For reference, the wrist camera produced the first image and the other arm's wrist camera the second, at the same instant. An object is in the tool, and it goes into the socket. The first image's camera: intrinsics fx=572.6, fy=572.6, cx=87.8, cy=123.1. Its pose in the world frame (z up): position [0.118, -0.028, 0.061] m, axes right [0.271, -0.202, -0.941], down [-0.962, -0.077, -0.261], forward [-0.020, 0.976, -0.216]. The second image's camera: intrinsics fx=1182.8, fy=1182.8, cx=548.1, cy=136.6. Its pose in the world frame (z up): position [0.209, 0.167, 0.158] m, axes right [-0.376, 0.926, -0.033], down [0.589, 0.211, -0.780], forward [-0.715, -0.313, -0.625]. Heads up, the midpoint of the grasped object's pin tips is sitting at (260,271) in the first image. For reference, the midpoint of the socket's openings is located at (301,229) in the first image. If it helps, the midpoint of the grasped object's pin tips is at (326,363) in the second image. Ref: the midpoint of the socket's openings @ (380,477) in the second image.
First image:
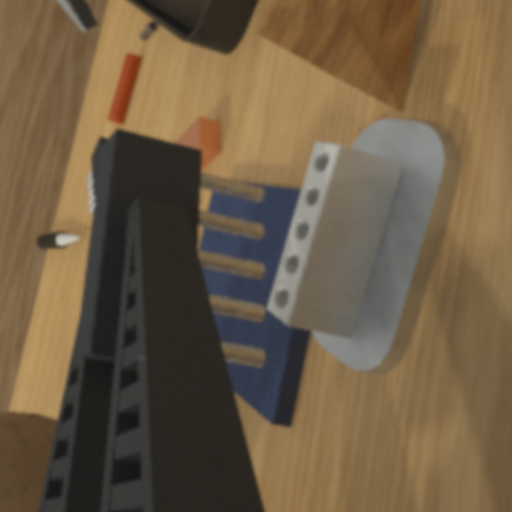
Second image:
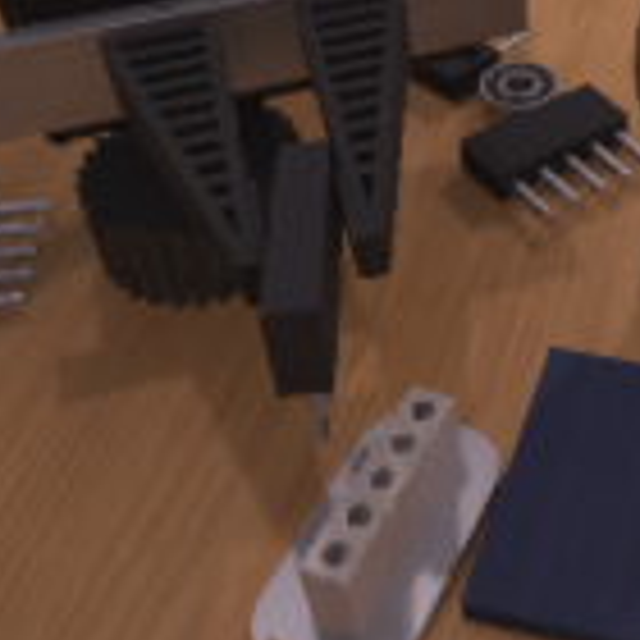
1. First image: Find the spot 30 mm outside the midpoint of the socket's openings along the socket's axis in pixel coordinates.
(180,198)
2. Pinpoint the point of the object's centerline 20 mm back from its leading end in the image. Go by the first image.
(167,251)
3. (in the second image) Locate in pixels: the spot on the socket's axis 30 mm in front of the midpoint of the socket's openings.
(357,365)
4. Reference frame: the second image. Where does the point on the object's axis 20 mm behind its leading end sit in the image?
(309,283)
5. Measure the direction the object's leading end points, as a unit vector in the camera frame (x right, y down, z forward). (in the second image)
[0.02, 0.79, 0.61]
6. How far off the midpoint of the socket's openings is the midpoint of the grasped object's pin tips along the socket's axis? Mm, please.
15.5 mm
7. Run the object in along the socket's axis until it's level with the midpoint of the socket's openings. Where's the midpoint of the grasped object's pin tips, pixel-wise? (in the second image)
(338,419)
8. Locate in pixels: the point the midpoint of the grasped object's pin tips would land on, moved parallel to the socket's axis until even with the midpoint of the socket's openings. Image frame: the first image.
(326,286)
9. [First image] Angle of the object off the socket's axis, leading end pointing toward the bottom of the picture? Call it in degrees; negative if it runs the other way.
-1.0
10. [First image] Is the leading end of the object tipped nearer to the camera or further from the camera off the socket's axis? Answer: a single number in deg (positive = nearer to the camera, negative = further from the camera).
+0.4
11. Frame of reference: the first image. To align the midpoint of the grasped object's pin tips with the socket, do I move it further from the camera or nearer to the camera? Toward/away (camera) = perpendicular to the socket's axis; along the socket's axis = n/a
Further
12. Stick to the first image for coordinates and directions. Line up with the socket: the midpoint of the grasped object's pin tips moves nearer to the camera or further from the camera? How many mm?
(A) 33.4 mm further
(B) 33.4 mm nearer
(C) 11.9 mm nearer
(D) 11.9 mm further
D
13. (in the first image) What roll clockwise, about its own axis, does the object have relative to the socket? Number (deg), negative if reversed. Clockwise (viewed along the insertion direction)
-28.4
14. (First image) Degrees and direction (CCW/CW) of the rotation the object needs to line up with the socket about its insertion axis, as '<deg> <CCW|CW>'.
28.4 CW
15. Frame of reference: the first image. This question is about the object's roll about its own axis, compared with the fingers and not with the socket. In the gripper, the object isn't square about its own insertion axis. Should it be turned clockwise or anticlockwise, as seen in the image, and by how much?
anticlockwise, 11.7°
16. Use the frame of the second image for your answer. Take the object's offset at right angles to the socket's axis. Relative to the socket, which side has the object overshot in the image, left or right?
Left
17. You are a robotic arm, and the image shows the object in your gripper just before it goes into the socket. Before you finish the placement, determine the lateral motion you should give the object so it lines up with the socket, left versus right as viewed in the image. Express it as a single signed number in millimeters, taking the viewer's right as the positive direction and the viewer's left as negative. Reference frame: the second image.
+5.0 mm
